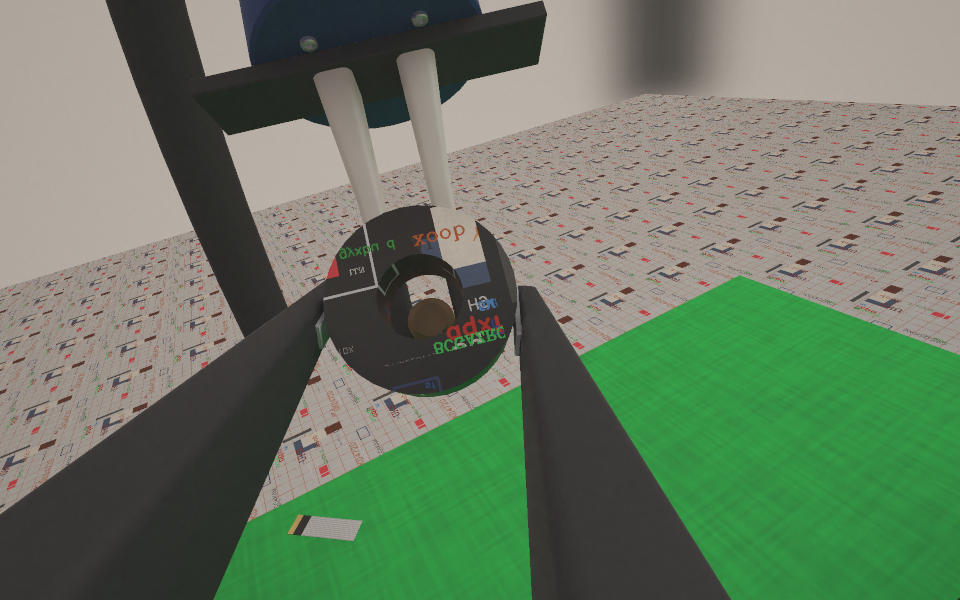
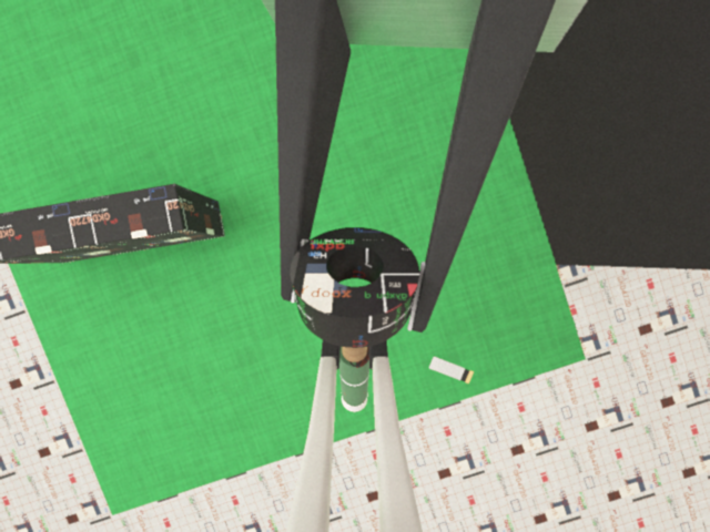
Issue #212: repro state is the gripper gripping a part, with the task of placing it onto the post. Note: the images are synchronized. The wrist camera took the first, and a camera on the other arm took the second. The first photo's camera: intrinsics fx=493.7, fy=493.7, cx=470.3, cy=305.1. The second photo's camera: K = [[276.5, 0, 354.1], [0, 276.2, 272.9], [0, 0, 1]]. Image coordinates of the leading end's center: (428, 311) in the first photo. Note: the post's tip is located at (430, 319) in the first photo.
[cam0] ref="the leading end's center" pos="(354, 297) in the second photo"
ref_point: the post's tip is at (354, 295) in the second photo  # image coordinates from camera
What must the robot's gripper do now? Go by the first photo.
It's lined up and straight, so push it straight on.
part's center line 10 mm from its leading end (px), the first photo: (423, 302)
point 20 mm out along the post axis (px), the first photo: (421, 301)
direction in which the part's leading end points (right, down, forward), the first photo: [0.02, 0.22, 0.98]
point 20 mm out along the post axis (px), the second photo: (354, 255)
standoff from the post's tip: 1.0 mm
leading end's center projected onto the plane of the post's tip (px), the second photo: (354, 298)
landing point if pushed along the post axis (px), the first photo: (428, 312)
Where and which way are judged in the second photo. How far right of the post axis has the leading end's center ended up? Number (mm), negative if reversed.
+0.1
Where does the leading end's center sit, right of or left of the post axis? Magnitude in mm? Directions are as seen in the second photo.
0.1 mm right
